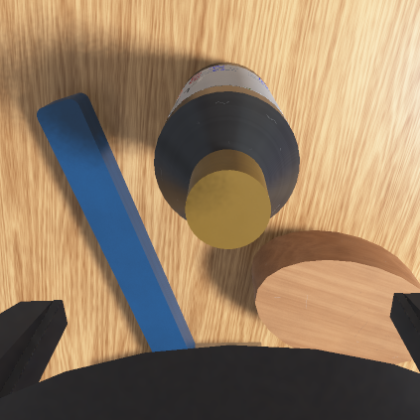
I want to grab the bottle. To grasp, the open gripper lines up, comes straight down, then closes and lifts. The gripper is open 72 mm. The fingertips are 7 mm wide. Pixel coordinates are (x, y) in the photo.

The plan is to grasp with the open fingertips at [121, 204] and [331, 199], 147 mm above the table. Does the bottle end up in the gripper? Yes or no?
Yes
